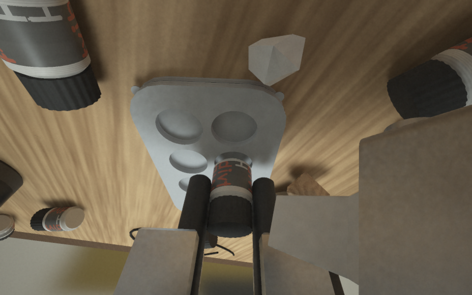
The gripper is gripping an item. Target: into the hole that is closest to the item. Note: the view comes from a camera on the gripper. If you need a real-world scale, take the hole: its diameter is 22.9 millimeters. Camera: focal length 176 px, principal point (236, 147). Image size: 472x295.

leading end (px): (232, 167)
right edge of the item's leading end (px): (247, 168)
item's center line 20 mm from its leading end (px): (231, 199)
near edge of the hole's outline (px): (233, 151)
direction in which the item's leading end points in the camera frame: [0.03, -0.72, 0.69]
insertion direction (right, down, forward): [0.03, -0.72, 0.69]
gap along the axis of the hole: 3 mm
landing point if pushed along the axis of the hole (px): (232, 164)
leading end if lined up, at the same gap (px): (233, 168)
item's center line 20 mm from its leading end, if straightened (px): (231, 199)
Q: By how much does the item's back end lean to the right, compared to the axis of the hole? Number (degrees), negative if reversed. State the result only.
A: 0.0
